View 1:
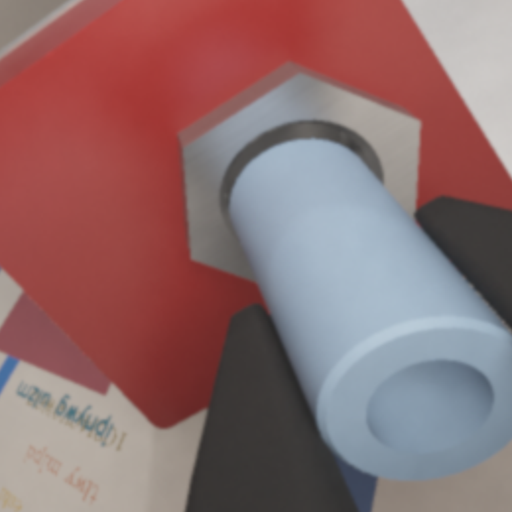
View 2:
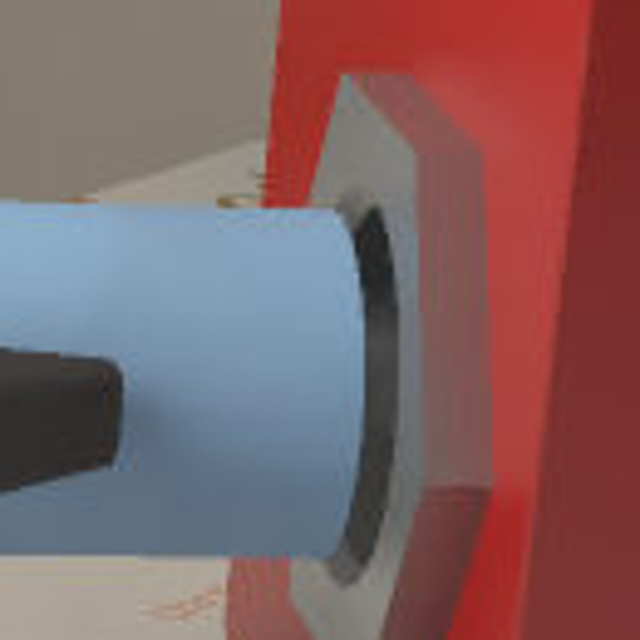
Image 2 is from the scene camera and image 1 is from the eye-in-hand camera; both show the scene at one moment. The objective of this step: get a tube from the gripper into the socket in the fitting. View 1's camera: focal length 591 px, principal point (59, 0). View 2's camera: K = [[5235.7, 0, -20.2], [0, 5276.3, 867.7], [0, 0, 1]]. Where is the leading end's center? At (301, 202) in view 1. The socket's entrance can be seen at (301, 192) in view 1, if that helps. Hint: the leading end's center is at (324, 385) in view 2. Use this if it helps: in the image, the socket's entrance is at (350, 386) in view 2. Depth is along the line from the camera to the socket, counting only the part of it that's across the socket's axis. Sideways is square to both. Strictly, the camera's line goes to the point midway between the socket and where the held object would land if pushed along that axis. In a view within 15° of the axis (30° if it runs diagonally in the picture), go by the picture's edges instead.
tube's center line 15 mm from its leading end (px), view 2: (165, 381)
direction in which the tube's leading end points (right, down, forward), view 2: [0.99, 0.00, 0.16]
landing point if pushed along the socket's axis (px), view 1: (297, 196)
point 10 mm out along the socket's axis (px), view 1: (319, 221)
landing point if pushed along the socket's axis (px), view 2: (347, 385)
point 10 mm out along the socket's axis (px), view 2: (244, 383)
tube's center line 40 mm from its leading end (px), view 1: (399, 360)
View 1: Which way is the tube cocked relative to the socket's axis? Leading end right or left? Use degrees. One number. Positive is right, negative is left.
0
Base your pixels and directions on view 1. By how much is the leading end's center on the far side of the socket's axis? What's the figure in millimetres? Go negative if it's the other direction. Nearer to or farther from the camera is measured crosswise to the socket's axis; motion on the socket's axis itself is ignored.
0.3
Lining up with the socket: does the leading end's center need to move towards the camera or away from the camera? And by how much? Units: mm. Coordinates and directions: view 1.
towards, 0.3 mm
